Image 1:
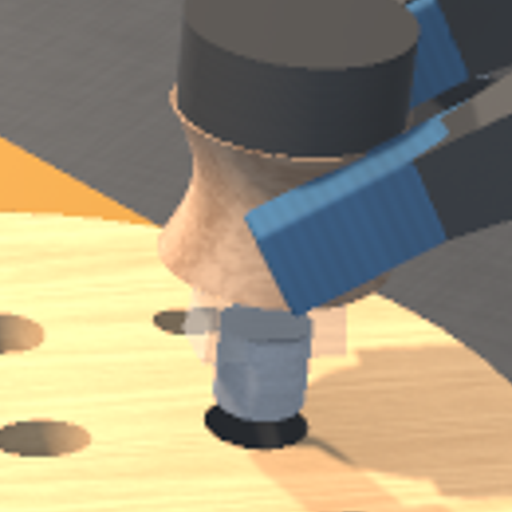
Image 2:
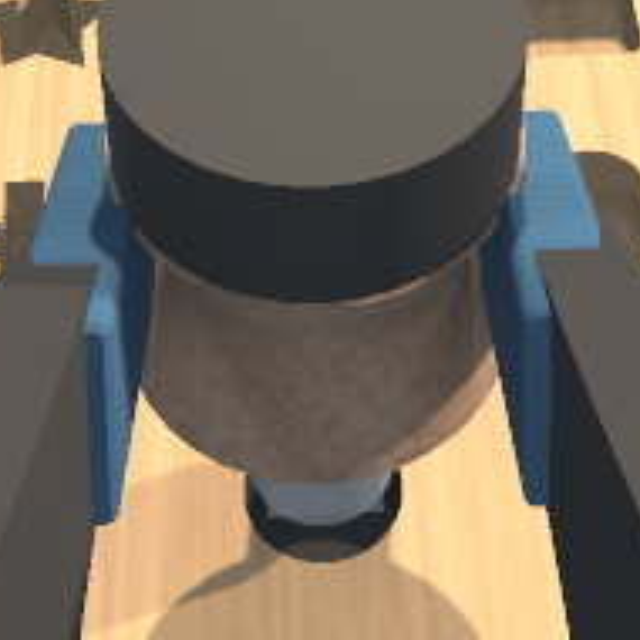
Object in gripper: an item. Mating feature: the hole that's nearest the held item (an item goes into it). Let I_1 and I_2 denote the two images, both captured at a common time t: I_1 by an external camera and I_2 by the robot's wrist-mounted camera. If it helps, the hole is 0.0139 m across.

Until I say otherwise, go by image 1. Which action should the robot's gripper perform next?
It's lined up and straight, so slide it straight in.
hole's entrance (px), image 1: [256, 423]
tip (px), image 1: [258, 399]
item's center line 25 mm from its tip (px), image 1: [277, 229]
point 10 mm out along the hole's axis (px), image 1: [263, 357]
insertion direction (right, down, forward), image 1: [-0.08, 0.86, 0.50]
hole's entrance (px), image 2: [323, 489]
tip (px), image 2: [322, 464]
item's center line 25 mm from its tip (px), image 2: [318, 284]
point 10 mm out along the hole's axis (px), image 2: [322, 423]
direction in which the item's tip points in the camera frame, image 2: [-0.03, 0.77, 0.64]
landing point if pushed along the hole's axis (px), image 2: [322, 488]
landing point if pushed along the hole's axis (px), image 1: [255, 423]

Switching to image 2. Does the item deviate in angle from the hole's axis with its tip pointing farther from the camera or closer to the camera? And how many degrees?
0 degrees
